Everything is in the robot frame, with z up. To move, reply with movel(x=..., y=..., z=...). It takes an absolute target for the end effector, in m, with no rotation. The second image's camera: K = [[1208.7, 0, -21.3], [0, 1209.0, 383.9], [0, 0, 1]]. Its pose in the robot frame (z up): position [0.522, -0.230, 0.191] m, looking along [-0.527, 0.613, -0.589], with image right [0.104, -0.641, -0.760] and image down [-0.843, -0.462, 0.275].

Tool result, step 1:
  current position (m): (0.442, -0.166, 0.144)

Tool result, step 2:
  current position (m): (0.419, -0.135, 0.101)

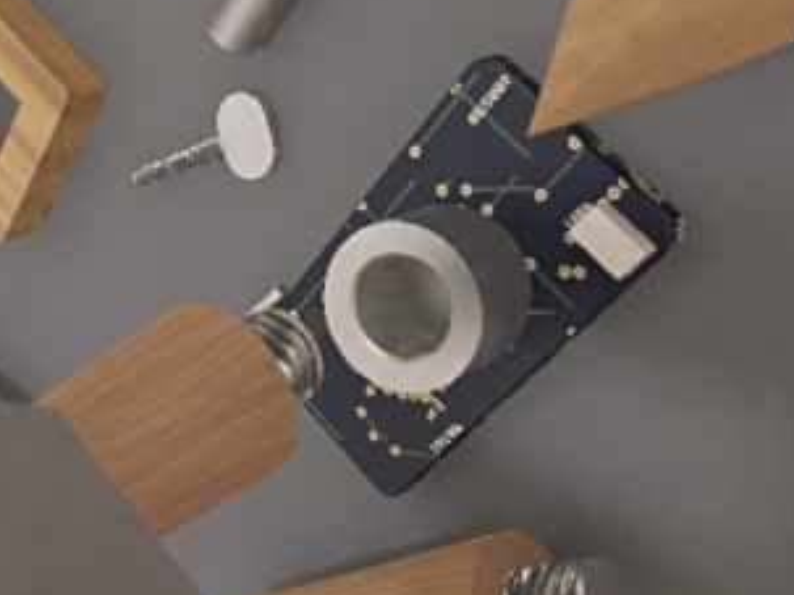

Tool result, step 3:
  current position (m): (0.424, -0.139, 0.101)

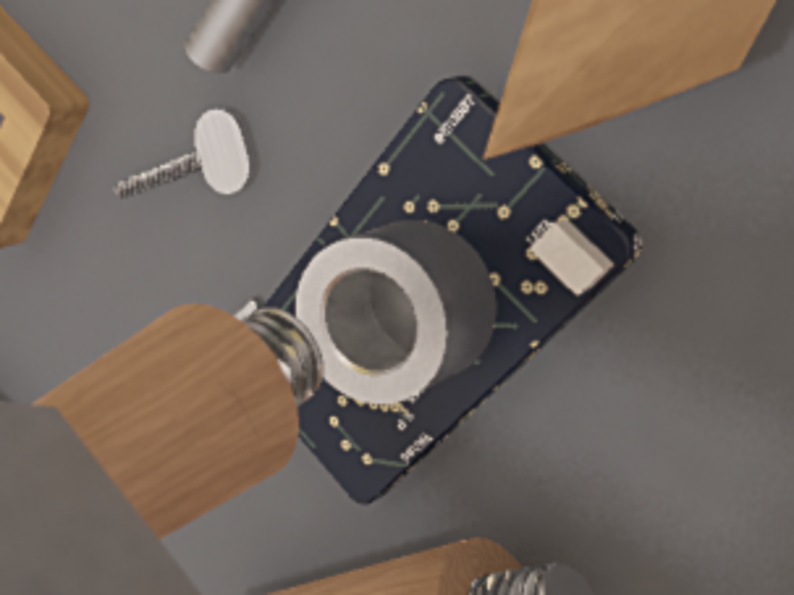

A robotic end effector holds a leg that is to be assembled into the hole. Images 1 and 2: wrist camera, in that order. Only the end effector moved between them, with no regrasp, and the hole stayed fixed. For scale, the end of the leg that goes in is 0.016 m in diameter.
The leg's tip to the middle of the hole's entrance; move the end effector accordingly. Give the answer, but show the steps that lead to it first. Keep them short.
Now at (0.424, -0.139, 0.101)
Move by (-0.003, 0.002, -0.026)
x: 0.424 - 0.003 = 0.421
y: -0.139 + 0.002 = -0.137
z: 0.101 - 0.026 = 0.075
Answer: movel(x=0.421, y=-0.137, z=0.075)
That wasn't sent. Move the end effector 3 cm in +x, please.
movel(x=0.454, y=-0.139, z=0.101)
